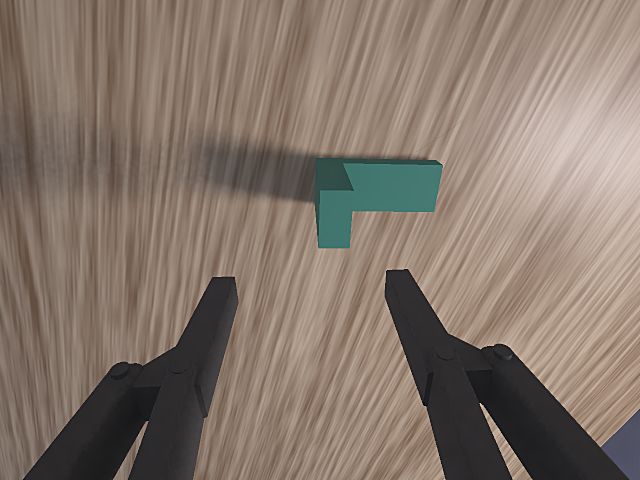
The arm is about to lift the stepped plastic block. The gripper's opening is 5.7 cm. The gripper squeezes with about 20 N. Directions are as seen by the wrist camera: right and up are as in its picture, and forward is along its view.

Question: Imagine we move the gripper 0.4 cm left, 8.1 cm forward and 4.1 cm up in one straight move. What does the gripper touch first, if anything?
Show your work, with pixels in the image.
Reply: Path of the gripper's tip: (311, 286) to (308, 202)
Height above the table: 9.6 cm to 0.4 cm
After 8.4 cm, a finger hits the stepped plastic block at (369, 195).
Answer: The stepped plastic block

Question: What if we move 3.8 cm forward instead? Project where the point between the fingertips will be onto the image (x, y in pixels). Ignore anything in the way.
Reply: (313, 276)

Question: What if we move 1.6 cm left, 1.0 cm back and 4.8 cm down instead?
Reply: (264, 424)

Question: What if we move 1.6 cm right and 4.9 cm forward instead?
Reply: (344, 274)

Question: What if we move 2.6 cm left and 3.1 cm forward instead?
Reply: (258, 277)

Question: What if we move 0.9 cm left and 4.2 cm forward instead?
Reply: (296, 275)

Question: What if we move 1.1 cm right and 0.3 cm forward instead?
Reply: (340, 285)

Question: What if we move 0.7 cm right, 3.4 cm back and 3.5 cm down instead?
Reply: (331, 426)

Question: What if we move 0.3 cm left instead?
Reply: (304, 286)
